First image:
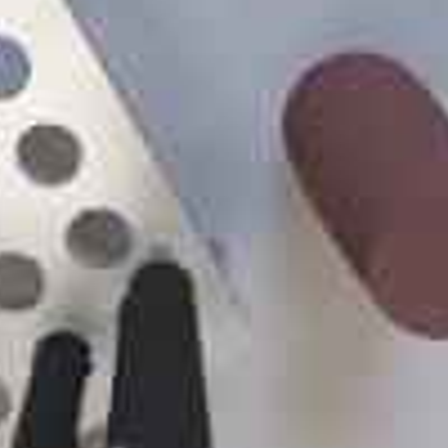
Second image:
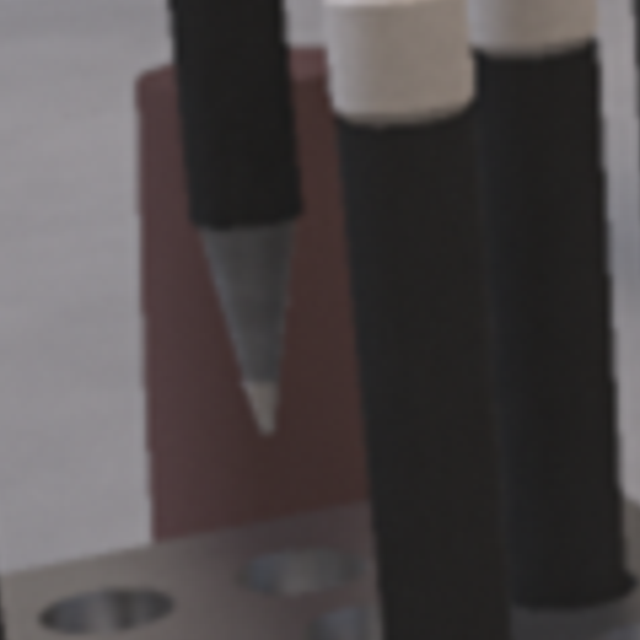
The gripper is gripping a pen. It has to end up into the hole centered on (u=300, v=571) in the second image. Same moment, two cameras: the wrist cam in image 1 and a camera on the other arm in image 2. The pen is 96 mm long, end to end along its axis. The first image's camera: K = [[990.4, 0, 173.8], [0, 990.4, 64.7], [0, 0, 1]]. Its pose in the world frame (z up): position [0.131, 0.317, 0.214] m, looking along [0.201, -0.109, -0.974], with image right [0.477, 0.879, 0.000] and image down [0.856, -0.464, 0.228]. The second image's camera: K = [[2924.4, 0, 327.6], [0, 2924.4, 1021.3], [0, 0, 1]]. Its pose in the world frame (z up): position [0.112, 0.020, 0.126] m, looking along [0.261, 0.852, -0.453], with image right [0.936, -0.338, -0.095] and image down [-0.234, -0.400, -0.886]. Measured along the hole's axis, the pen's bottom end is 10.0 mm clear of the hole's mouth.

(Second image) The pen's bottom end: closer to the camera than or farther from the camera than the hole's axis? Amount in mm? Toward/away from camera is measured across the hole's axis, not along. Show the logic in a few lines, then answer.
The second image: leading end at [267, 432], hole at [300, 571]
The first image: leading end at [158, 239], hole at [98, 238]
Let g be the gap along the axis, d the offset away from the second image's camera, and s the offset to the right in the second image
s ≈ -1.8 mm
In the second image it looks 13.3 mm out along the axis: 0.95 g + 0.31 d = 13.3
In the first image it looks 10.5 mm across the axis (right is positive): 0.93 d + 0.37 s = 10.5
Solving: g = 10.1 mm, d = 12.0 mm
Answer: Farther, 12.0 mm

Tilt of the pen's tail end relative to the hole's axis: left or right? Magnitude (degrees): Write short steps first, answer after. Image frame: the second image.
Leading end at [267, 432]
30 mm back along its center line: [236, 105]
If it were straight, that would be at [232, 107]
The difference has a component of 3.9 px right
At about 11.07 px/mm, that's 3.9 / 11.07 = 0.4 mm
Its tail end leans asin(0.4 / 30) = 1° that way, so its leading end points left
Answer: Right, 1°
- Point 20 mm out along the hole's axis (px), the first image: [89, 285]
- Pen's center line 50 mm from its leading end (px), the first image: [165, 397]
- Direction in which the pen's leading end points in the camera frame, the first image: [-0.03, -0.23, 0.97]
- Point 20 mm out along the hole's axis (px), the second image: [278, 357]
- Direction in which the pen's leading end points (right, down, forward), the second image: [0.08, 0.90, 0.42]
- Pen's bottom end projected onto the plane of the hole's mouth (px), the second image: [277, 533]
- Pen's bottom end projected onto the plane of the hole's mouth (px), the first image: [159, 218]

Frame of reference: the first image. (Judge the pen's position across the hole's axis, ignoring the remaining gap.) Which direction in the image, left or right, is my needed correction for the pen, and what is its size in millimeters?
Left, 10.9 mm
